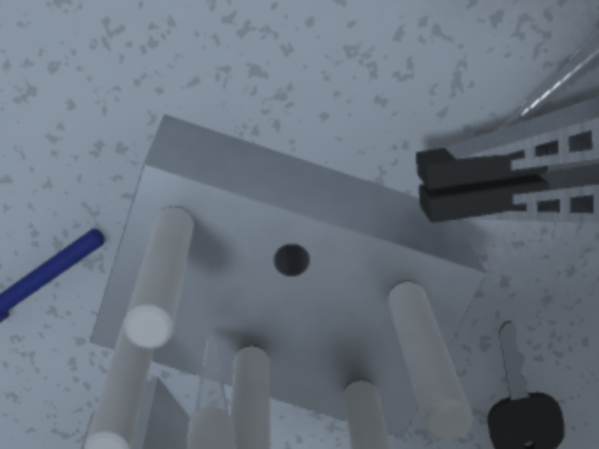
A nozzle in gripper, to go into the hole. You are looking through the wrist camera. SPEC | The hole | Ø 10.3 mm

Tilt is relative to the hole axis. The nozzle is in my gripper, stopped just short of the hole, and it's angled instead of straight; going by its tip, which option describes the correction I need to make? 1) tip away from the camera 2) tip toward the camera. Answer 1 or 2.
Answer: 2

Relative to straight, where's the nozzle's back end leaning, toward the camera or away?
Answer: It's leaning toward the camera.

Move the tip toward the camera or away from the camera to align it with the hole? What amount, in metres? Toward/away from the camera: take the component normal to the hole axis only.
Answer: Toward, 0.0219 m

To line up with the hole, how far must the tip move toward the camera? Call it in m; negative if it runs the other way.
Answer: 0.0219

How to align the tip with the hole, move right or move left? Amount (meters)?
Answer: Right, 0.0223 m

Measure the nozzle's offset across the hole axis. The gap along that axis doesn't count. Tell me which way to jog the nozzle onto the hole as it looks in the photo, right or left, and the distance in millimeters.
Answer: Right, 22.3 millimeters
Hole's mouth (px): (291, 260)
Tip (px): (210, 338)
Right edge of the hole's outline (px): (309, 260)
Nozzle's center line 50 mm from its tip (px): (211, 424)
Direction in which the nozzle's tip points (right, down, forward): [0.01, -0.31, 0.95]
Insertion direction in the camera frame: [0.06, -0.41, 0.91]
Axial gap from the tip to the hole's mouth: 0.0075 m
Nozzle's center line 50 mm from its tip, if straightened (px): (199, 444)
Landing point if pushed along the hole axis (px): (212, 326)
